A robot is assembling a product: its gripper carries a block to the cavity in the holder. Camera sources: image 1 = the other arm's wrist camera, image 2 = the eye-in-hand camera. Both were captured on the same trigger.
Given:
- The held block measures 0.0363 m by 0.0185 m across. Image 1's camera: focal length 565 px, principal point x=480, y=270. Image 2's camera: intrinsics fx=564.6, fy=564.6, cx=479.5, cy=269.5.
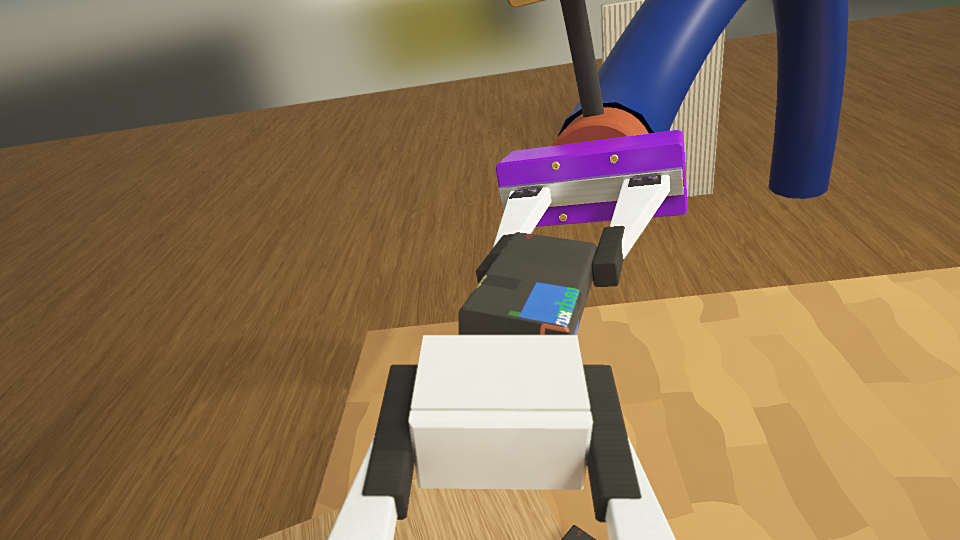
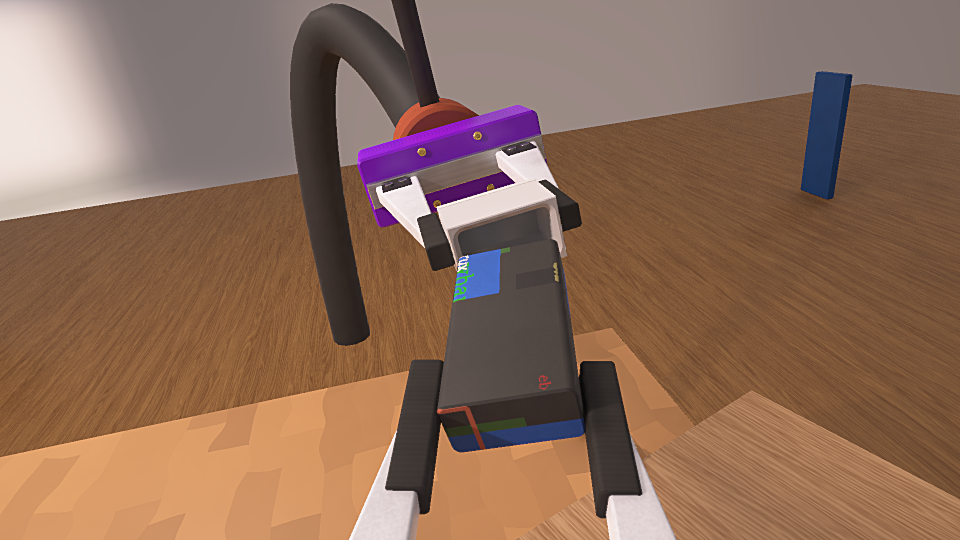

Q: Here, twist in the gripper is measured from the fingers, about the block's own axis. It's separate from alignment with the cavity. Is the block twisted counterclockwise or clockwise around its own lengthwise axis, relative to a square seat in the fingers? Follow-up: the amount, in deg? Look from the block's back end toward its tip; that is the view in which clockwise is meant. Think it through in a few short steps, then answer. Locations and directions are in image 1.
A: Across its tip, its midline runs from x=459, y=331 to x=565, y=352
Square in the fingers, that would run from x=460, y=342 to x=565, y=341
So it's rolled about 13° counterclockwise
Answer: Counterclockwise, 13°
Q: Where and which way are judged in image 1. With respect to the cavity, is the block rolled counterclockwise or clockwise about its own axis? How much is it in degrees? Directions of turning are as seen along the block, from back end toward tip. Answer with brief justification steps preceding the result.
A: Across its tip, its midline runs from x=459, y=331 to x=565, y=352
Matched to the cavity, that would run from x=459, y=332 to x=565, y=351
So it's rolled about 2° counterclockwise
Answer: Counterclockwise, 2°
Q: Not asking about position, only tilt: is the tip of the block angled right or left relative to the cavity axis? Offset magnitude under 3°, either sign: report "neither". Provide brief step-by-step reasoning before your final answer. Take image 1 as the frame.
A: Tip at x=511, y=341
50 mm back along its center line: x=543, y=277
If it were straight, that would be at x=508, y=257
The difference has a component of 34.3 px right
At about 2.54 px/mm, that's 34.3 / 2.54 = 13.5 mm
Its back end leans asin(13.5 / 50) = 16° that way, so its tip points left
Answer: Left
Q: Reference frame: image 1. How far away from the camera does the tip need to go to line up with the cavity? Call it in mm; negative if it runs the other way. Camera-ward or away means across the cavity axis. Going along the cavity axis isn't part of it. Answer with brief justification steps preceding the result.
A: Image 1: tip at x=511, y=341, cavity at x=500, y=367
Image 2: tip at x=511, y=268, cavity at x=509, y=243
Let g be the gap along the axis, d the offset away from image 1's camera, and s the offset to the right in image 1
s ≈ 3.5 mm
In image 1 it looks 8.1 mm out along the axis: 0.69 g - 0.72 d + 0.01 s = 8.1
In image 2 it looks 7.8 mm out along the axis: 0.4 g + 0.85 d - 0.33 s = 7.8
Solving: g = 15.2 mm, d = 3.4 mm
Answer: -3.4
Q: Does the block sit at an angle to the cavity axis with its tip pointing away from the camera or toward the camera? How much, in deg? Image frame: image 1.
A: Toward, 10°
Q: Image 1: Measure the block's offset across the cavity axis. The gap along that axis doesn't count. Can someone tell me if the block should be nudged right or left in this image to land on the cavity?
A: It should be nudged left.
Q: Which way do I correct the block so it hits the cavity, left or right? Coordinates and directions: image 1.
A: left
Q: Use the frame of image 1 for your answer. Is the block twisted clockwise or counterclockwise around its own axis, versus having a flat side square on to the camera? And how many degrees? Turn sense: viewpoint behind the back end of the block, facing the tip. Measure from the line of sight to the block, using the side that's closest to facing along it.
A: Clockwise, 19°
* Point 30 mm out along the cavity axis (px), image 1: x=499, y=305
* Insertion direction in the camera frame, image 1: [-0.03, 0.56, -0.83]
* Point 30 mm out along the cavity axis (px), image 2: x=529, y=272
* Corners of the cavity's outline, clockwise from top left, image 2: x=456, y=234, x=549, y=206, x=558, y=251, x=469, y=279
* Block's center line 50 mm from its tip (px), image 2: x=511, y=365
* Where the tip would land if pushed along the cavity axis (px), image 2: x=502, y=253
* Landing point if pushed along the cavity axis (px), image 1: x=512, y=375
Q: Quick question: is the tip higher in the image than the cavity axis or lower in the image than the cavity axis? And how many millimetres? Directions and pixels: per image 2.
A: Lower, 4.1 mm
